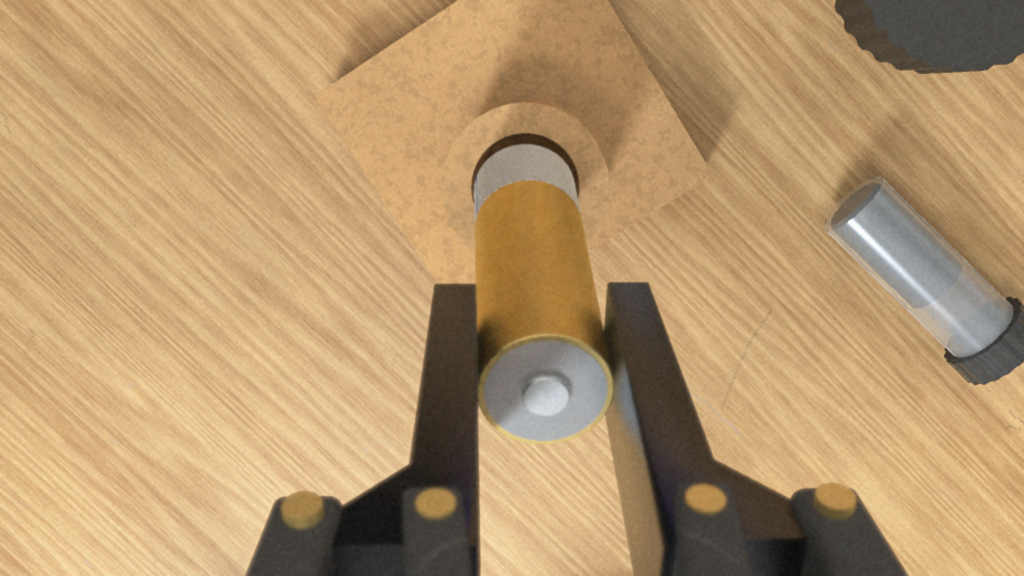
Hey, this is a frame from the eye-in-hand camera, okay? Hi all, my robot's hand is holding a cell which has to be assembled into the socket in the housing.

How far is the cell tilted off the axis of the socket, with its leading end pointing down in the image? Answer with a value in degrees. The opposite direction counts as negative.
-20.7

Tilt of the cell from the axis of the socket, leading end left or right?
Left

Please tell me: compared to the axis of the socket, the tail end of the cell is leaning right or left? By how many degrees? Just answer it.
Right, 4.6 deg

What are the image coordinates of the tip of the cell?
[524, 190]

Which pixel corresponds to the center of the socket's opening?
[525, 187]

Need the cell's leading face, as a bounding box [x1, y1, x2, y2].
[474, 143, 574, 234]

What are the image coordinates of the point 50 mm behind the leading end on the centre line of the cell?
[538, 320]

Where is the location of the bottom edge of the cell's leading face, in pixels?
[523, 234]

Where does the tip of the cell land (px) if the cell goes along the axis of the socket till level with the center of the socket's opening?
[525, 187]

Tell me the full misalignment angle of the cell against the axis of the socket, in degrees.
21.2 deg
